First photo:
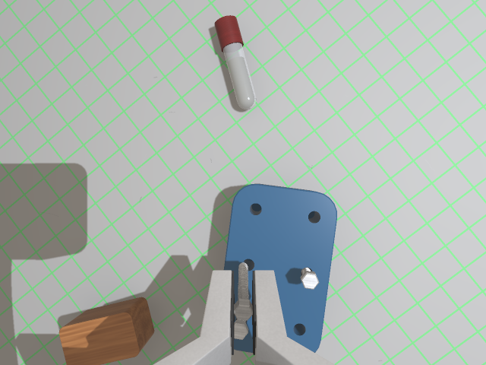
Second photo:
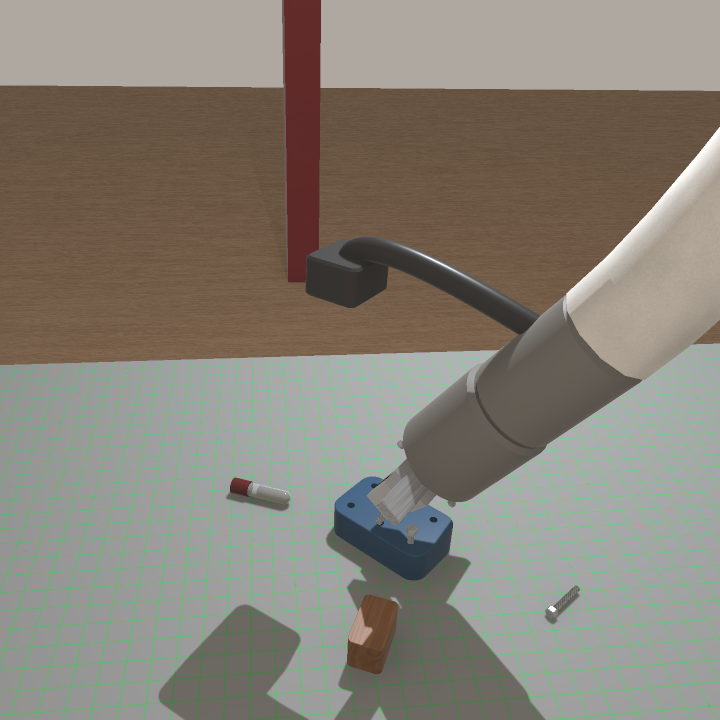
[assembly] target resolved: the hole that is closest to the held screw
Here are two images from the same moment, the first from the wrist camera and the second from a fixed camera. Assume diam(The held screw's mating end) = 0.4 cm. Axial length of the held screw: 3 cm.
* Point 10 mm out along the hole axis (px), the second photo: (380, 511)
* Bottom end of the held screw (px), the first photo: (243, 266)
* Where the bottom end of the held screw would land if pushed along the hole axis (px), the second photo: (378, 524)
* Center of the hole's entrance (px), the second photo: (380, 522)
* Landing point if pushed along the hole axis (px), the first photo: (243, 265)
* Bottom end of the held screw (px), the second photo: (378, 522)
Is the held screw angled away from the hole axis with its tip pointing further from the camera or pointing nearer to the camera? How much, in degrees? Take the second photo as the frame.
4.9 degrees further
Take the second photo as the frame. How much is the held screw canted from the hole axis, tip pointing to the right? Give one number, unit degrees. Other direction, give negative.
-17.7
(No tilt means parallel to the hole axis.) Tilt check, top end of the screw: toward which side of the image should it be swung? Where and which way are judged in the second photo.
Left
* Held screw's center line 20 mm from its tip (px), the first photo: (243, 295)
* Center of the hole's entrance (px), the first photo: (248, 264)
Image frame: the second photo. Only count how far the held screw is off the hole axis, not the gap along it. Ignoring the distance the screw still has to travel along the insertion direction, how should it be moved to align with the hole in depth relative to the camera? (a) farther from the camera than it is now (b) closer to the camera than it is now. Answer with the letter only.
a
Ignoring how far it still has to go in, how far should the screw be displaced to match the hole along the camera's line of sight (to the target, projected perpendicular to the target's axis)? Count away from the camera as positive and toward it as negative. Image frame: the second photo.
+2.0 mm
